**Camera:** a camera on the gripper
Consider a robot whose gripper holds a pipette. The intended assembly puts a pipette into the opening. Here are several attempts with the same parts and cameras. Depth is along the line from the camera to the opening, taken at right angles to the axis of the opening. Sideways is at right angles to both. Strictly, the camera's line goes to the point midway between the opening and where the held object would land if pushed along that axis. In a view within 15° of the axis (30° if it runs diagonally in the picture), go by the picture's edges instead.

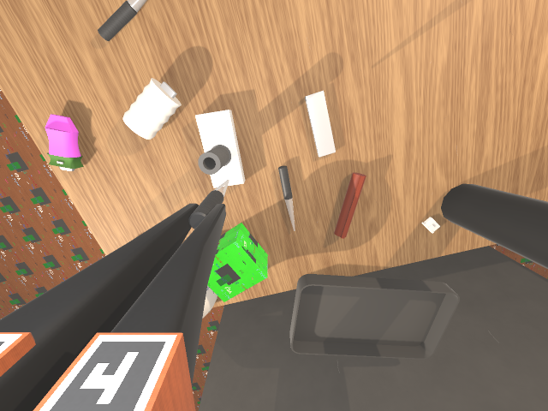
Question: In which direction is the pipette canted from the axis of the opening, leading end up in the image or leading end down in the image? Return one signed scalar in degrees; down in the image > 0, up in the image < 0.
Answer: 0.0
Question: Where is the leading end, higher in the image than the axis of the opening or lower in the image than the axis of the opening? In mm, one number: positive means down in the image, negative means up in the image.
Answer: 15
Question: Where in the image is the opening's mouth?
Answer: x=209, y=163
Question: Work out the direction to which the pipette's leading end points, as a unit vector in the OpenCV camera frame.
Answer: [-0.02, -0.35, 0.93]

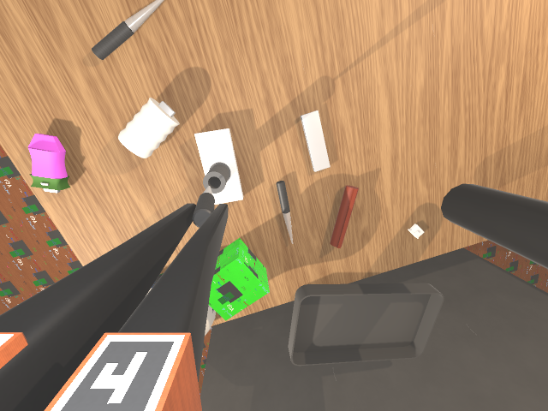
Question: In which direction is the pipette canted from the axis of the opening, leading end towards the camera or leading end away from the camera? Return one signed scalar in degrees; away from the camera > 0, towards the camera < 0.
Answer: 5.6
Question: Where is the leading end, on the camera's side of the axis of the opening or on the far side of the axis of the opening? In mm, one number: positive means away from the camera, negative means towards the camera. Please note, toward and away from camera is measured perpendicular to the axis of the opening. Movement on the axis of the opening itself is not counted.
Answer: 5
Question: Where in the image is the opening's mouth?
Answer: x=214, y=182
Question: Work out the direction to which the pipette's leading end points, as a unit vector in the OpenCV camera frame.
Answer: [-0.24, -0.27, 0.93]

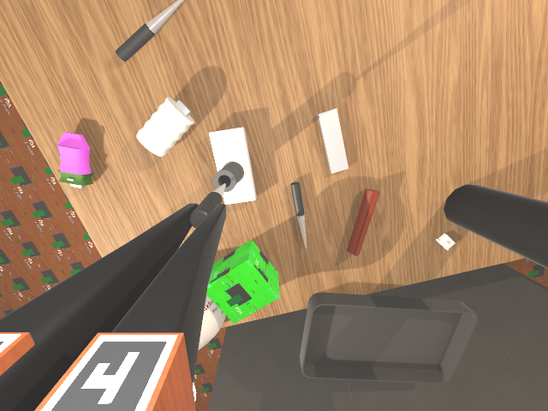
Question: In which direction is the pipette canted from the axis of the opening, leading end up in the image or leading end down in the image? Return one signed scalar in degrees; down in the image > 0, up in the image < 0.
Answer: -0.2
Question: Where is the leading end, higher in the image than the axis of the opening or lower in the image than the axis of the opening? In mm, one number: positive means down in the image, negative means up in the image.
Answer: 3
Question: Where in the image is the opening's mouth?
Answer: x=224, y=181
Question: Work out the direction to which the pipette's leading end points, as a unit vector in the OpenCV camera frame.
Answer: [-0.06, -0.31, 0.95]
